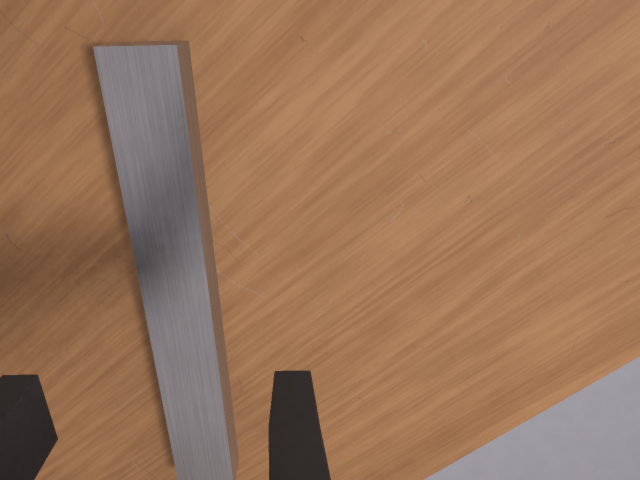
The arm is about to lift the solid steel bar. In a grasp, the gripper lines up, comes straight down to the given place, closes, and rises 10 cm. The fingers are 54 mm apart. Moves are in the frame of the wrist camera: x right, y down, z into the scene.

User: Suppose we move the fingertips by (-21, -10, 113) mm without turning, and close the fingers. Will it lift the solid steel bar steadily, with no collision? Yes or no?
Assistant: Yes
